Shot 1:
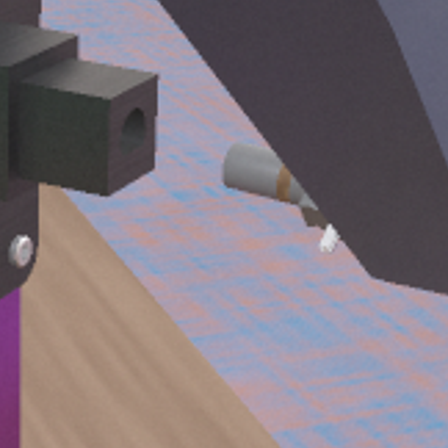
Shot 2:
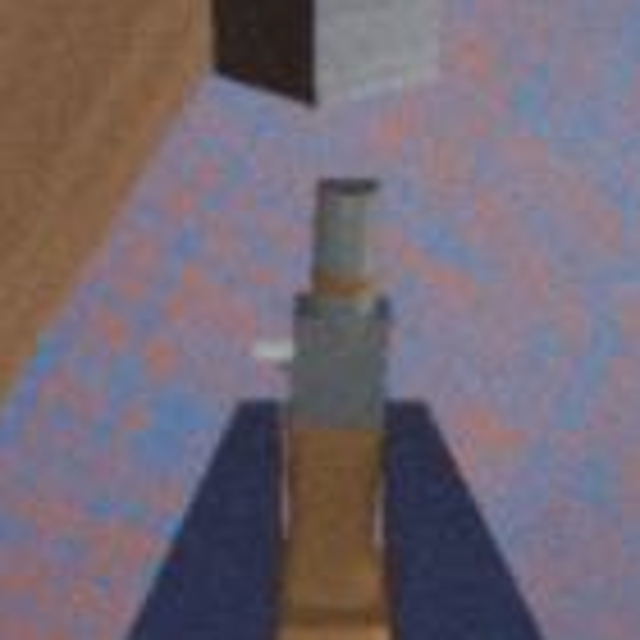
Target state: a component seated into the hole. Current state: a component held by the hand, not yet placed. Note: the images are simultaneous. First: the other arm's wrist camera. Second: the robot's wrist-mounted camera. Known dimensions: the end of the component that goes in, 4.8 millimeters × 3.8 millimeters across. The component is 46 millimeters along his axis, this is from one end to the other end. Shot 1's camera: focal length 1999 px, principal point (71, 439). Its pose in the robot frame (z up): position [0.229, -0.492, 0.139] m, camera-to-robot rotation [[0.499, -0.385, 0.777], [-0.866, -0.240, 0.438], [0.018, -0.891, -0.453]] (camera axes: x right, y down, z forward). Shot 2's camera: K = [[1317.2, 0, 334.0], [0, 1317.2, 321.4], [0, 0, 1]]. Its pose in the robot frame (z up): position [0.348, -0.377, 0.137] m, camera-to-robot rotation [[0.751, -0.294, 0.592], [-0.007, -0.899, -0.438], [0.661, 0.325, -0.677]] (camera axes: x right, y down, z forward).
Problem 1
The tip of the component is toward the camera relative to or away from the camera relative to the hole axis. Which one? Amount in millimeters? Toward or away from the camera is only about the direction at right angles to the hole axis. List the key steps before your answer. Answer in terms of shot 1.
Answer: Shot 1: leading end at (232, 164), hole at (133, 135)
Shot 2: leading end at (349, 184), hole at (325, 76)
Let g be the gap along the axis, d the offset away from shot 1's camera, and s the offset downward in shot 1
s ≈ 1.0 mm
In shot 1 it looks 10.6 mm out along the axis: 0.9 g + 0.44 d = 10.6
In shot 2 it looks 7.6 mm out along the axis: 0.96 g - 0.23 d - 0.13 s = 7.6
Solving: g = 9.3 mm, d = 5.1 mm
Answer: Away, 5.1 mm

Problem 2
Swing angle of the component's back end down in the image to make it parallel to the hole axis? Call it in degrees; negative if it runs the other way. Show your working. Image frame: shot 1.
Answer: Leading end at (232, 164)
10 mm back along its center line: (320, 186)
If it were straight, that would be at (322, 182)
The difference has a component of 4.8 px down in the image
At about 10.11 px/mm, that's 4.8 / 10.11 = 0.5 mm
Its back end leans asin(0.5 / 10) = 3° that way, so its leading end points up in the image
Answer: -3

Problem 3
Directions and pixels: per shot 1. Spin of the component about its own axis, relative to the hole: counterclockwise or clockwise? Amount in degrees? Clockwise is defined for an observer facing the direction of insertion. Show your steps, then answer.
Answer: Across its leading end, its midline runs from (223, 183) to (242, 145)
Matched to the hole, that would run from (221, 170) to (243, 158)
So it's rolled about 41° counterclockwise
Answer: Counterclockwise, 41 deg

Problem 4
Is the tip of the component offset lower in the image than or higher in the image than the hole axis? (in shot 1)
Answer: Lower
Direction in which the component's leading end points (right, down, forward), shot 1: [-0.85, -0.29, 0.45]
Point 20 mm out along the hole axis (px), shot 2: (327, 351)
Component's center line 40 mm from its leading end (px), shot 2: (325, 630)
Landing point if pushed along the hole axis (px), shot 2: (349, 56)
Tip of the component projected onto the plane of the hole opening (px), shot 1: (152, 148)

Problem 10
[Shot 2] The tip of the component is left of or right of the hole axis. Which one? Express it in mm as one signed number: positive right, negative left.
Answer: 1.6
